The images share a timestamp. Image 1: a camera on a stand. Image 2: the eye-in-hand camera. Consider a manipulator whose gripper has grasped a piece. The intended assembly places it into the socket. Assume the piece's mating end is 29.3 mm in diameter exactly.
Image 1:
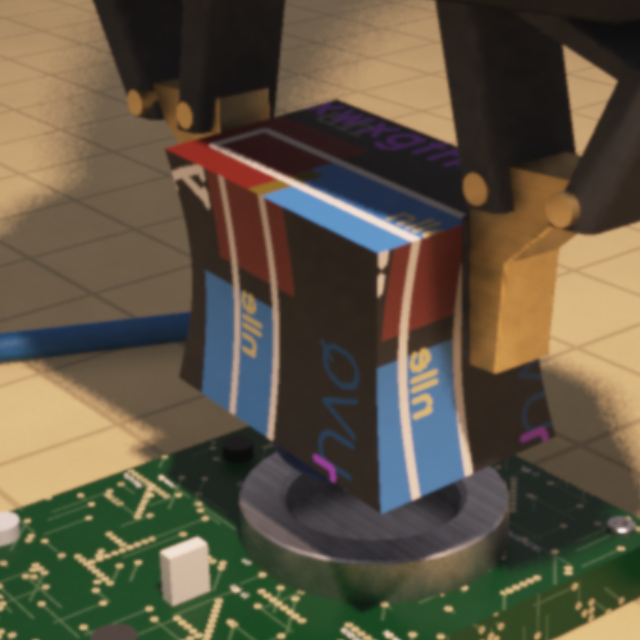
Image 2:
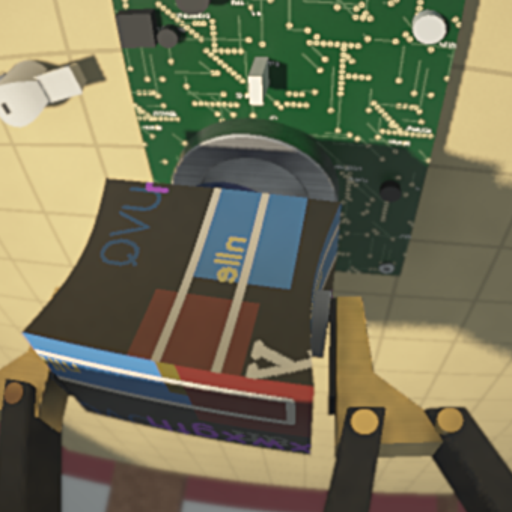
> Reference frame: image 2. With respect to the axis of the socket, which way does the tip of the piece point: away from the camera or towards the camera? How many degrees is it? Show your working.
If it were straight, the piece would be seen about 50° from end-on
It's seen about 49° from end-on
Its back end leans 50 - 49 = 1° towards the camera, so its tip points away from the camera
Answer: Away, 1°
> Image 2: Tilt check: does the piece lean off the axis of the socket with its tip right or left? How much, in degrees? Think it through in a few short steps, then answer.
Tip at (230, 224)
30 mm back along its center line: (197, 326)
If it were straight, that would be at (205, 330)
The difference has a component of 8.3 px left
At about 4.73 px/mm, that's 8.3 / 4.73 = 1.8 mm
Its back end leans asin(1.8 / 30) = 3° that way, so its tip points right
Answer: Right, 3°
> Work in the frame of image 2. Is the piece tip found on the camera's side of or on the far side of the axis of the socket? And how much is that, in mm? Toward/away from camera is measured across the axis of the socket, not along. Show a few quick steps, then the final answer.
Image 2: tip at (230, 224), socket at (252, 202)
Image 1: tip at (359, 439), socket at (372, 491)
Let g be the gap along the axis, d the offset away from image 2's camera, and s the offset to the right in image 2
s ≈ -4.2 mm
In image 2 it looks 6.4 mm out along the axis: 0.73 g + 0.68 d + 0.01 s = 6.4
In image 1 it looks -2.1 mm across the axis (right is positive): 0.91 d - 0.42 s = -2.1
Solving: g = 12.8 mm, d = -4.2 mm
Answer: Camera's side, 4.2 mm
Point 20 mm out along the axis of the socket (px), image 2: (239, 261)
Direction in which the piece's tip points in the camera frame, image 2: [0.11, -0.73, 0.67]
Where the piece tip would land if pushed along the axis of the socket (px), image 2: (240, 188)
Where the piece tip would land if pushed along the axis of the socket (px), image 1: (360, 508)
